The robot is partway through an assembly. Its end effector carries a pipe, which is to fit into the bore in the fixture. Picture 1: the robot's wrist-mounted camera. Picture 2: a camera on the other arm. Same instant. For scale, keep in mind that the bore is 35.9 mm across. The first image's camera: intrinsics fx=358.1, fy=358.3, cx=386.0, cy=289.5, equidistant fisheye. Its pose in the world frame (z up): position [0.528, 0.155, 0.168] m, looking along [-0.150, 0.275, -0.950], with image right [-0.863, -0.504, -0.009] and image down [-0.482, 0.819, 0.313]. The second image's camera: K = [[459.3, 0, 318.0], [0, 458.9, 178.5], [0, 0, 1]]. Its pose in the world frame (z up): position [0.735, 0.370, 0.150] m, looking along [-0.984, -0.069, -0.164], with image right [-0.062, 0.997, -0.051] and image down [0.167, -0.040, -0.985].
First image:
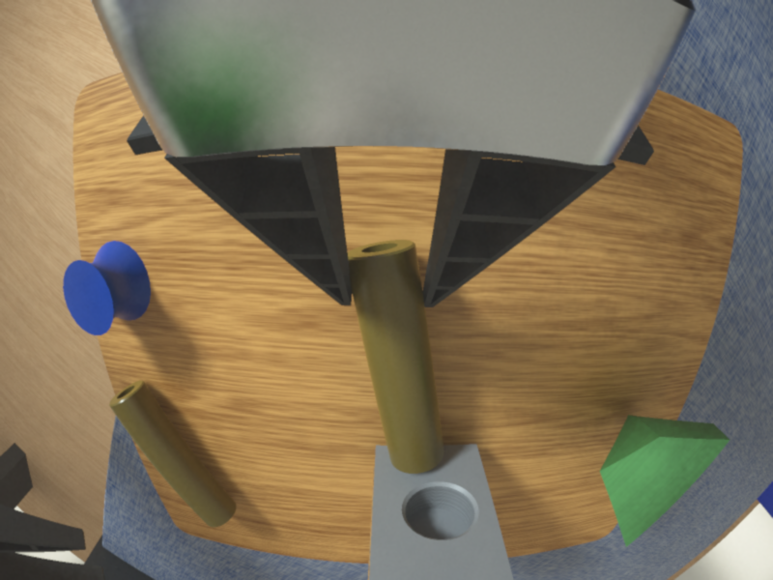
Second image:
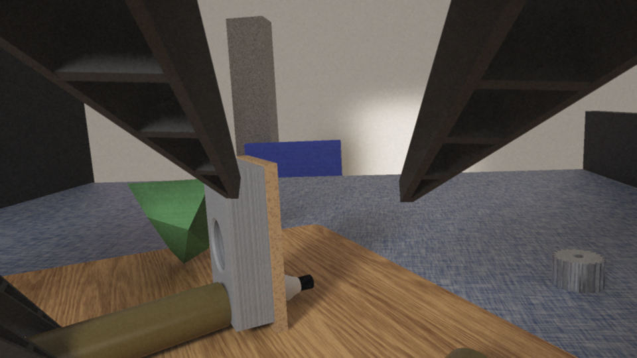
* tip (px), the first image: (416, 454)
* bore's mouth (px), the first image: (440, 509)
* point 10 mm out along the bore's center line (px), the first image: (442, 497)
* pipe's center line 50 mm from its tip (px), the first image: (404, 385)
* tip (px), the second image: (221, 304)
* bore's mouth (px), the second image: (217, 245)
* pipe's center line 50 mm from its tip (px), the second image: (148, 327)
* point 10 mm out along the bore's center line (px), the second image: (203, 248)
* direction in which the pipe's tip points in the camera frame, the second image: [0.80, -0.14, 0.58]
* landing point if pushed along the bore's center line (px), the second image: (225, 302)
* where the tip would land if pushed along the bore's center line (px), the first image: (416, 457)

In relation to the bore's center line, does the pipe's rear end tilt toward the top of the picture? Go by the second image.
no

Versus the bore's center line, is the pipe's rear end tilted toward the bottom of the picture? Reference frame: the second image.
yes

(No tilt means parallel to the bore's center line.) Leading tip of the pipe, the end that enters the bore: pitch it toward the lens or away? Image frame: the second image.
Toward the lens

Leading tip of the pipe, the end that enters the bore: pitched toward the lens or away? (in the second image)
Away
